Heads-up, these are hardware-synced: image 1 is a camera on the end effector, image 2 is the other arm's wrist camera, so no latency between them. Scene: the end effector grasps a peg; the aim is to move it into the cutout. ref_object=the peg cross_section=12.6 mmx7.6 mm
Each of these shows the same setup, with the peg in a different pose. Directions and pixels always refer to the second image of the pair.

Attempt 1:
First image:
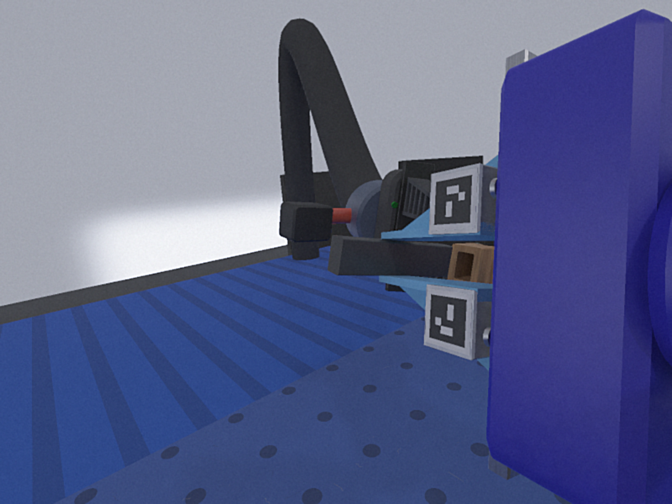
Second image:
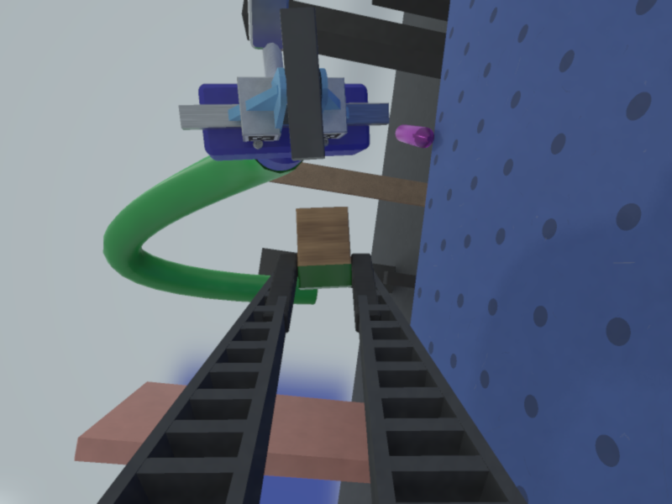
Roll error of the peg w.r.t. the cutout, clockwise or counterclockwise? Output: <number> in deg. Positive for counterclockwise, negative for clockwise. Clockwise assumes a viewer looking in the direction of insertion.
-2

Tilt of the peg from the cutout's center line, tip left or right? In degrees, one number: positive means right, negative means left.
2

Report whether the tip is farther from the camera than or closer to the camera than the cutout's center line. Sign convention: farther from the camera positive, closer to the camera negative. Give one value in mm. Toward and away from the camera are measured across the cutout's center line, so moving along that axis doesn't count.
0.0

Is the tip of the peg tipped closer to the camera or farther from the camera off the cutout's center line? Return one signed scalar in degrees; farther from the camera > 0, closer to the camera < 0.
16

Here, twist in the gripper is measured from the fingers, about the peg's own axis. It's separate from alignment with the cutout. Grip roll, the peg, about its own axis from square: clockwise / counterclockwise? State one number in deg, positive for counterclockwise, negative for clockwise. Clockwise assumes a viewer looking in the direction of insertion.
-10

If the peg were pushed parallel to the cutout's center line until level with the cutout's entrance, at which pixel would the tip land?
[311, 212]

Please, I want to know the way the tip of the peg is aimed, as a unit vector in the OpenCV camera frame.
[0.07, 0.99, 0.14]

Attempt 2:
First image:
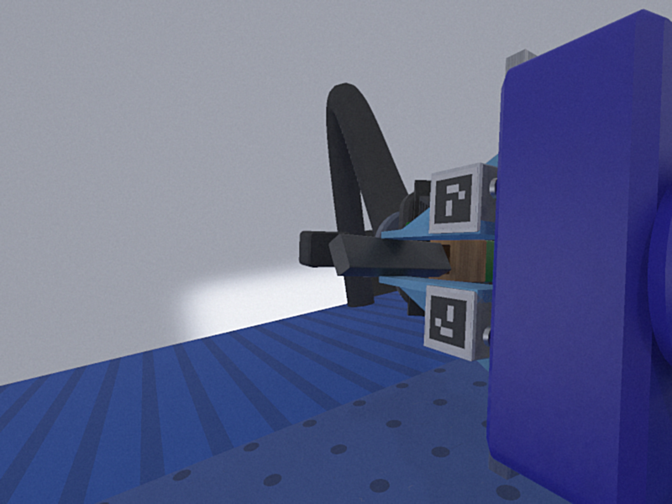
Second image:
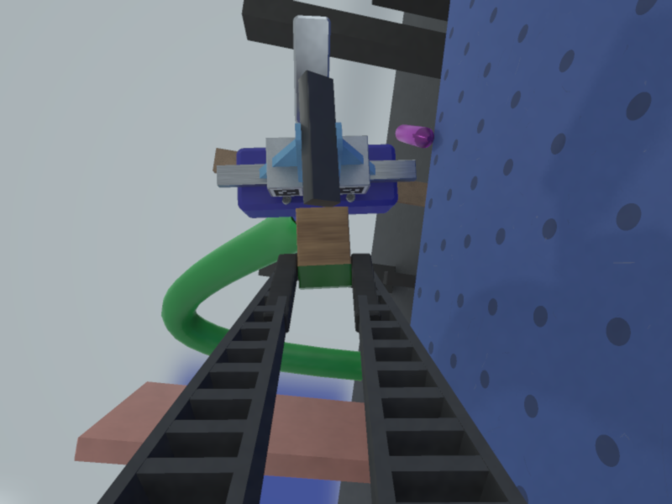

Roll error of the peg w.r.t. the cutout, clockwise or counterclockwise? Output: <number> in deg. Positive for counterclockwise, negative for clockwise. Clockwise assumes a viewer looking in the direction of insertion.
29

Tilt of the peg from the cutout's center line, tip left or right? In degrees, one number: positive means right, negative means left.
0

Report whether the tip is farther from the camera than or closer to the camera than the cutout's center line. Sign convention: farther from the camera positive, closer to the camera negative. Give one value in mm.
1.7

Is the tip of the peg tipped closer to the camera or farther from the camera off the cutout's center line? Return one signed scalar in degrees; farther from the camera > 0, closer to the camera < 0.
-1

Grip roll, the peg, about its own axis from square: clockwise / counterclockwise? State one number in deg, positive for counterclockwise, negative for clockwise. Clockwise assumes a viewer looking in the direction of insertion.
29

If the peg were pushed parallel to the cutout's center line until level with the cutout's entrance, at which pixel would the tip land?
[322, 213]

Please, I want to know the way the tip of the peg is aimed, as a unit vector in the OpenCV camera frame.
[0.05, 0.99, -0.16]

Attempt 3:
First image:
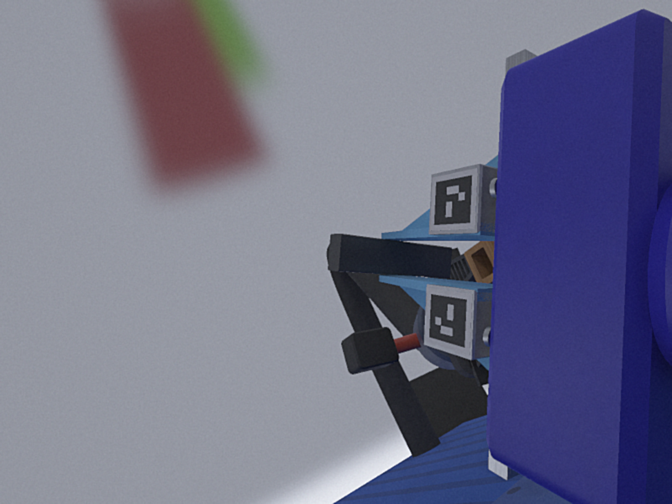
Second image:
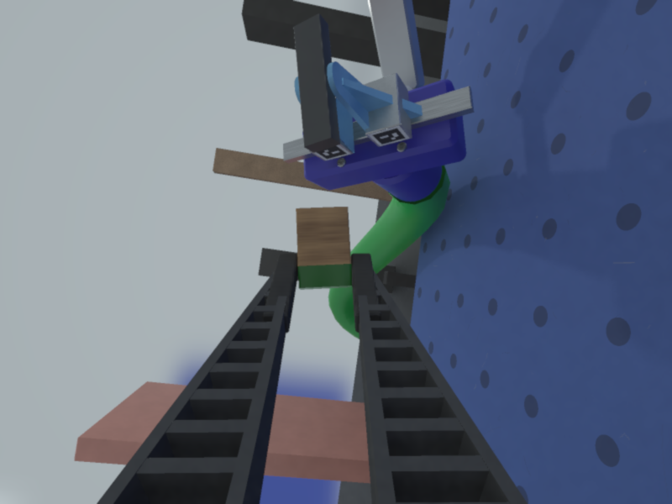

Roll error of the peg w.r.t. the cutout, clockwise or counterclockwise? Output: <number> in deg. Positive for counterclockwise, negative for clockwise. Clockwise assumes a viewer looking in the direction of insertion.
-32

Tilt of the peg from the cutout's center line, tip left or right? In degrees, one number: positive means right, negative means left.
3

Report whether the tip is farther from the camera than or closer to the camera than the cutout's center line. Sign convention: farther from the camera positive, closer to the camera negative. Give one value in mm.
1.5

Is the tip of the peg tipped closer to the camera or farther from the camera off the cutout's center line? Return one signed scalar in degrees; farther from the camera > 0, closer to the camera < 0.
0

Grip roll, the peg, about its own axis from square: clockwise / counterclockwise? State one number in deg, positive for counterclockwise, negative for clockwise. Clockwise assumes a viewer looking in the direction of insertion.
0

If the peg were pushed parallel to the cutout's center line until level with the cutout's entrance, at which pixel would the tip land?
[325, 212]

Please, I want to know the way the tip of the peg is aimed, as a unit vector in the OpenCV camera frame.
[0.10, 0.99, -0.14]

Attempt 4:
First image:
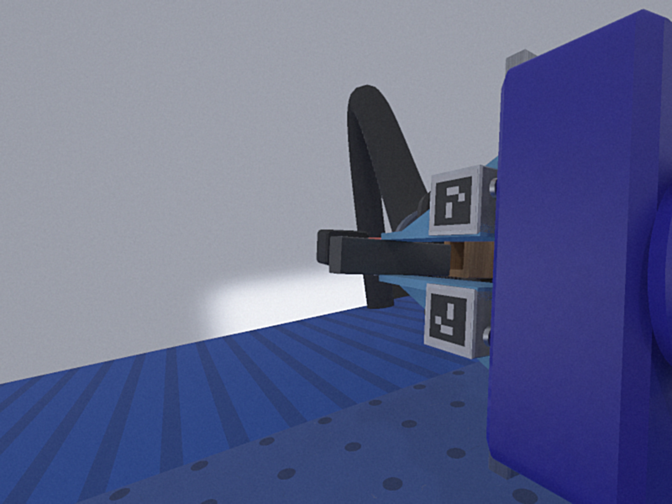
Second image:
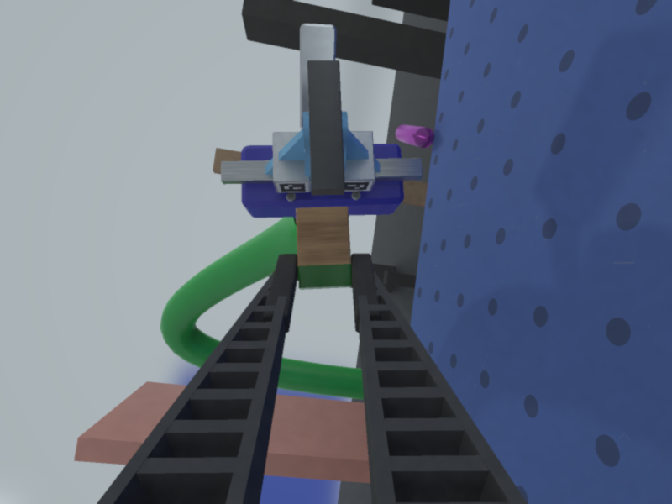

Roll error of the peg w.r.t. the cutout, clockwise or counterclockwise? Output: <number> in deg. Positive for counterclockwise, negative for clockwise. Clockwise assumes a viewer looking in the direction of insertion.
0

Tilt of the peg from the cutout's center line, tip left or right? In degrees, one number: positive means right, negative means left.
-1

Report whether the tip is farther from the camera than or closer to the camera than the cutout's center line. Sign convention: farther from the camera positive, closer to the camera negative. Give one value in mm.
0.1

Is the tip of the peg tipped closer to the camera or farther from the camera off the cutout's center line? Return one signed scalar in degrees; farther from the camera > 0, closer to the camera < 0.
0

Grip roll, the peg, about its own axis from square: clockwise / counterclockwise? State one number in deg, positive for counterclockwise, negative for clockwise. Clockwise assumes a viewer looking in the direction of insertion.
0

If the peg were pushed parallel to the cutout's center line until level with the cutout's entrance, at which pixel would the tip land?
[328, 211]

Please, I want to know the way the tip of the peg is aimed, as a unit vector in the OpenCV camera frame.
[0.04, 0.99, -0.14]

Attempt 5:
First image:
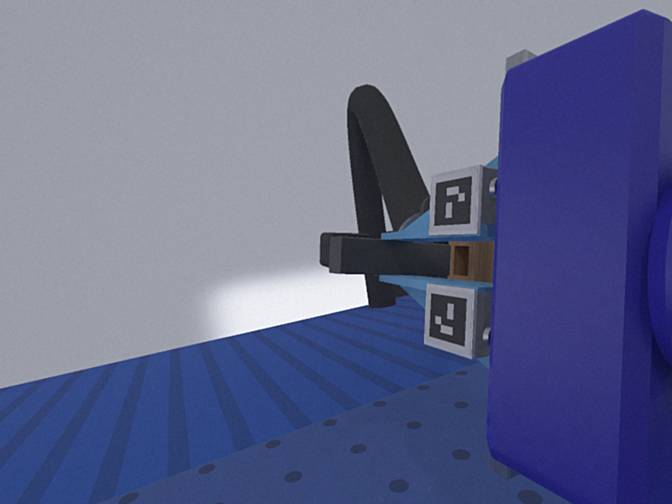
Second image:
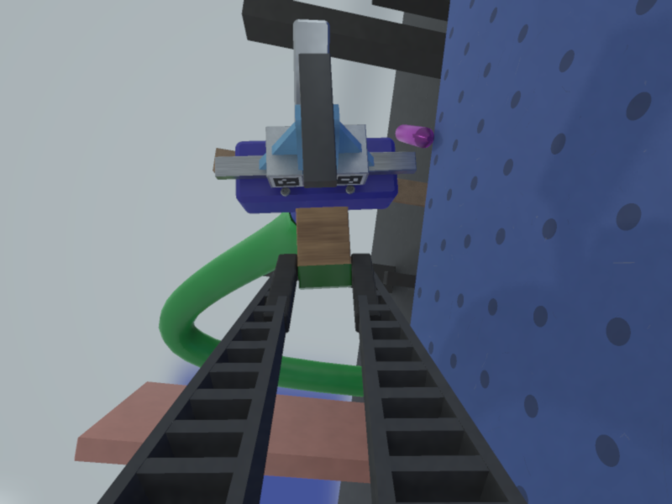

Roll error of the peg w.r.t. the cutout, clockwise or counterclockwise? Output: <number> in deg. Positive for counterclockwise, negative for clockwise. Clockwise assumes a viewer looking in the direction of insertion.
0

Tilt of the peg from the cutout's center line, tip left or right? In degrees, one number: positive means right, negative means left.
0

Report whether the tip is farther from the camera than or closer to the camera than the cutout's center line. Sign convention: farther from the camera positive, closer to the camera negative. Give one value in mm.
0.0

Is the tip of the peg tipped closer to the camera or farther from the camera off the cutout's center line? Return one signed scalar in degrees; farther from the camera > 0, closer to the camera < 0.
0

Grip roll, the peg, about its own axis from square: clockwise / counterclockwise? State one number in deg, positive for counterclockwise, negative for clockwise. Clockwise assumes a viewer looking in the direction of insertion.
0

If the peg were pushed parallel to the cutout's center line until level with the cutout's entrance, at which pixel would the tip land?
[321, 212]

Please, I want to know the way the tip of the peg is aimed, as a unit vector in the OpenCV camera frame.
[0.05, 0.99, -0.14]
